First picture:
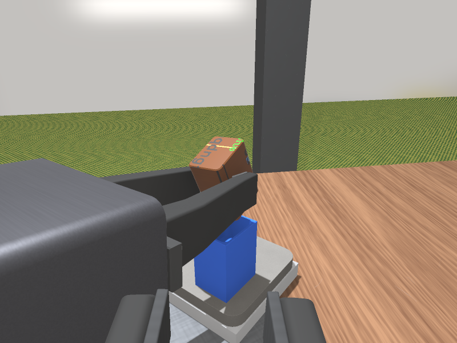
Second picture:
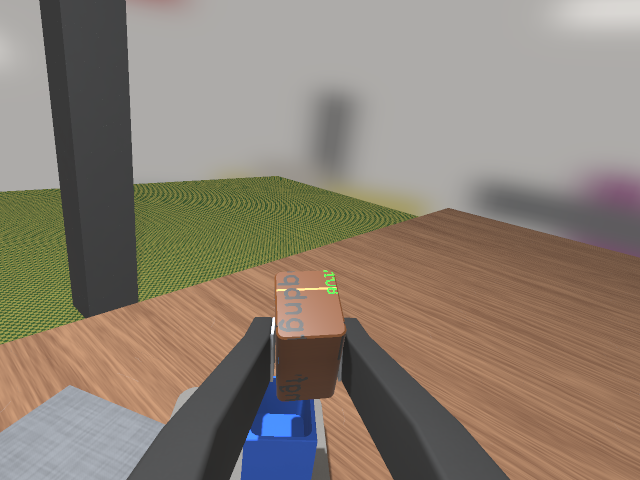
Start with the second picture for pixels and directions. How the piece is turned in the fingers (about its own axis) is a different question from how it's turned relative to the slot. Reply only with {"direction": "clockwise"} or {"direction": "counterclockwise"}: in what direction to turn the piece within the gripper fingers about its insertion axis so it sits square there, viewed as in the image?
{"direction": "clockwise"}
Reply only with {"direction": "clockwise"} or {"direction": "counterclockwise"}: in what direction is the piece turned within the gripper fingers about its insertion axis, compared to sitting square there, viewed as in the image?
{"direction": "counterclockwise"}
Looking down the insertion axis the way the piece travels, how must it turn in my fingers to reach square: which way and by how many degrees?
Clockwise, 4.0 degrees
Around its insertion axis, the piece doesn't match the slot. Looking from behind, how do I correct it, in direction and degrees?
Clockwise by 4.0°
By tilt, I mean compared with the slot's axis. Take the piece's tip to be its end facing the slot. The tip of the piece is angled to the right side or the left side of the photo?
It is angled to the right side.
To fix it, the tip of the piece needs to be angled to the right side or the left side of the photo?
It needs to be angled to the left side.
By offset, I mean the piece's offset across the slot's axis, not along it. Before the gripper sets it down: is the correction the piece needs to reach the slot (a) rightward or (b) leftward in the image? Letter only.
b
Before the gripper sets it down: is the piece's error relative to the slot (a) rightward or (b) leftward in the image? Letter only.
a
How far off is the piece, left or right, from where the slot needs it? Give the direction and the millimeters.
7.1 mm right
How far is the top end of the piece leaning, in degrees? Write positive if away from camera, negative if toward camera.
-20.0°
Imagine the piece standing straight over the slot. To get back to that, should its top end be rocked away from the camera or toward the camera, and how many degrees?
Away from the camera, 20.0 degrees.
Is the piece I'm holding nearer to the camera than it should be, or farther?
It's farther than it should be.
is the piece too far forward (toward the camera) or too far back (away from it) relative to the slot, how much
too far back, 1.5 mm
